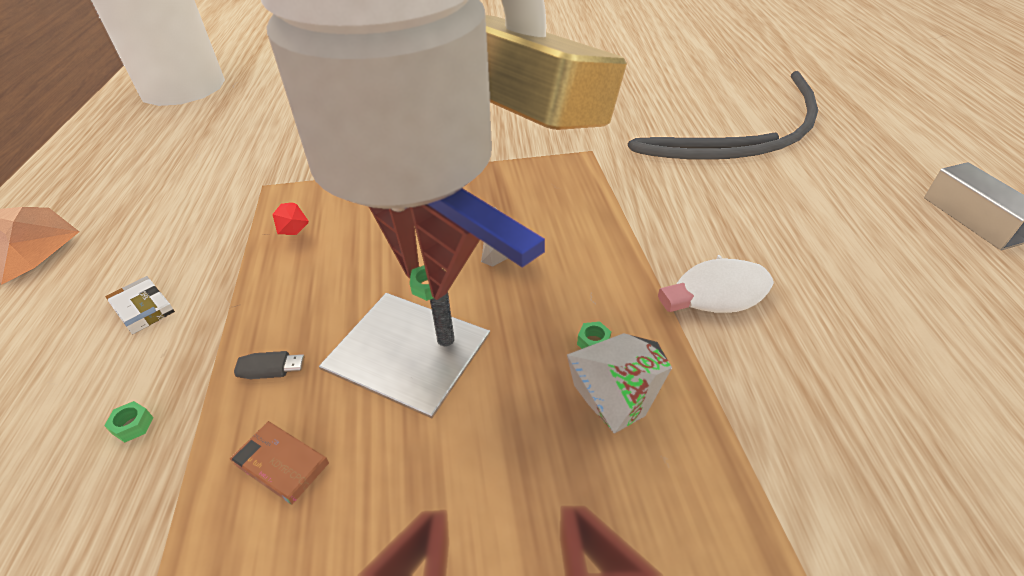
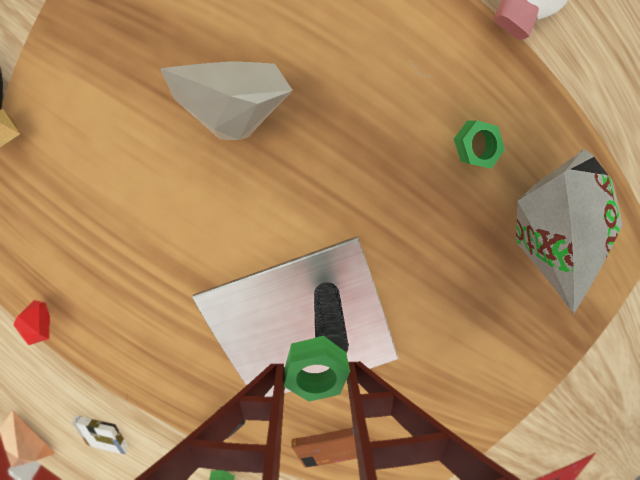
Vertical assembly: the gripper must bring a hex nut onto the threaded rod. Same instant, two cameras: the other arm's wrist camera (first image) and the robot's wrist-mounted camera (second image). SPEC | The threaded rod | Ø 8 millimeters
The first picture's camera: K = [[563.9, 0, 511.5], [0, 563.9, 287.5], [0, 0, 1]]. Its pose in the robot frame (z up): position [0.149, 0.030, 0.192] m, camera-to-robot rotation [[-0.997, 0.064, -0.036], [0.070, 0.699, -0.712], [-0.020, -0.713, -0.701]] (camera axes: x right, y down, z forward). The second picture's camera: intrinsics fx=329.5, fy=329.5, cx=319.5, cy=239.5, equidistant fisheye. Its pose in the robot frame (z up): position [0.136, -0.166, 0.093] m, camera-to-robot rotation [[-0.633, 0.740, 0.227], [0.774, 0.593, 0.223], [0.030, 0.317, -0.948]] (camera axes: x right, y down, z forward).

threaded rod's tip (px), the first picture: [438, 294]
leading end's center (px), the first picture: [429, 287]
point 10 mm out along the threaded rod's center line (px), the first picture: [435, 276]
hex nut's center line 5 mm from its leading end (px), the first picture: [427, 279]
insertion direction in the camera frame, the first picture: [0.02, 0.71, 0.70]
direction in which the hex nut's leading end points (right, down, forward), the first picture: [0.03, 0.69, 0.72]
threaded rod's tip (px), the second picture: [332, 348]
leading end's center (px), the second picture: [315, 359]
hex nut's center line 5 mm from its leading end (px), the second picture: [316, 374]
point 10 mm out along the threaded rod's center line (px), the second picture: [335, 377]
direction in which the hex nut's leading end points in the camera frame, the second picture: [-0.05, -0.34, 0.94]
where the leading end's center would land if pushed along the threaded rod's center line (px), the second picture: [315, 354]
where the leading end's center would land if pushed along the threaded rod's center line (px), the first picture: [429, 291]

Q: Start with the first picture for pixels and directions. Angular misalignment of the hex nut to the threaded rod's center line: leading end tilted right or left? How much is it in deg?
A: 1° right

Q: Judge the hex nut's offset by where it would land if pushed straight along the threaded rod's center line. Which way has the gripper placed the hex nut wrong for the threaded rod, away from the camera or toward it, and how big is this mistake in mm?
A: Away from the camera, 2.7 mm.

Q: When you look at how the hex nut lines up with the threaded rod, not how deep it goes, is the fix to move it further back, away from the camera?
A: No
